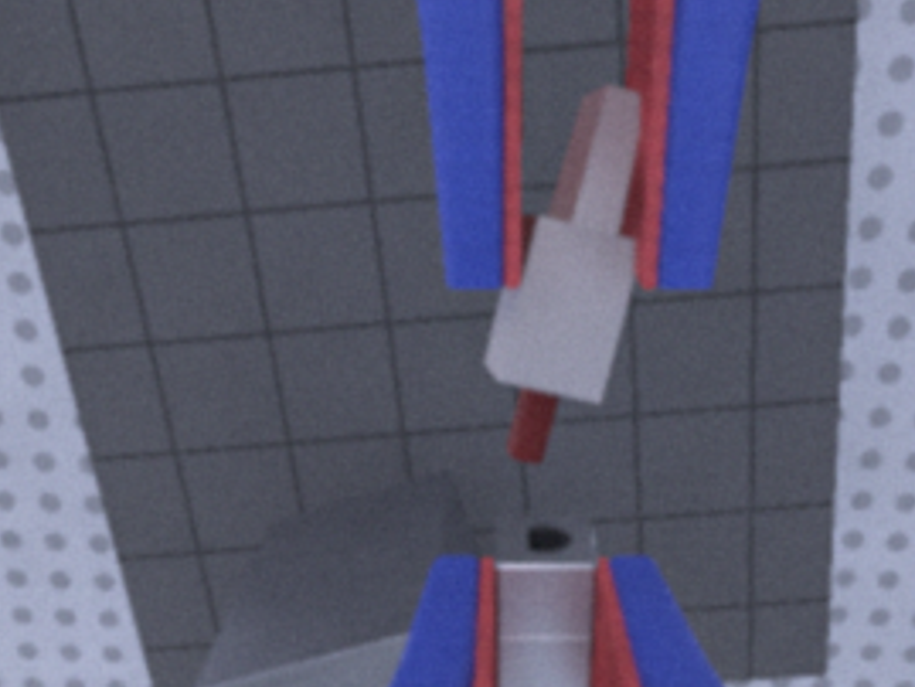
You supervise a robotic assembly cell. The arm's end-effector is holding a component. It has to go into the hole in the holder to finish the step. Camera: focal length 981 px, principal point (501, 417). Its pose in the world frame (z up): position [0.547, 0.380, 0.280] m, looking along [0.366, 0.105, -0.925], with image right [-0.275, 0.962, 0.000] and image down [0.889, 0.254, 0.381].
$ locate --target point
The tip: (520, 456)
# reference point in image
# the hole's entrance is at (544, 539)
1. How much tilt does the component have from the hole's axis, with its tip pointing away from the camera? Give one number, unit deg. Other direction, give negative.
-13
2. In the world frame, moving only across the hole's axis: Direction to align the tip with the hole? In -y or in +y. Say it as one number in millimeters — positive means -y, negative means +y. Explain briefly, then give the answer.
Move right ≈ 3.3 mm, along [-0.27, 0.96, 0.04]
Move away from the camera ≈ 0.3 mm, along [-0.02, 0.03, -1.00]
y: 3.3 × 0.96 + 0.3 × 0.03 = 3.2 mm
Final answer: -3.2
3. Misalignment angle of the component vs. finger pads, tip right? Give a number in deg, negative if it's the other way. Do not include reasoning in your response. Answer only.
-14
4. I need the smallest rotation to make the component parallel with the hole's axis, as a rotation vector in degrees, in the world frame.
[-3, 12, 14]
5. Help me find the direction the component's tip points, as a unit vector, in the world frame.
[0.98, 0.03, 0.20]
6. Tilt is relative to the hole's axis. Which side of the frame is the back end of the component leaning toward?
Right
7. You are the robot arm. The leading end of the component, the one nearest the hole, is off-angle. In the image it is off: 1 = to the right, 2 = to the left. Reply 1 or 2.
2
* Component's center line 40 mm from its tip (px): (598, 152)
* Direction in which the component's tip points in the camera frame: [-0.24, 0.95, 0.18]
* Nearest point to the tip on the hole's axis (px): (546, 456)
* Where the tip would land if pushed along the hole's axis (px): (520, 539)
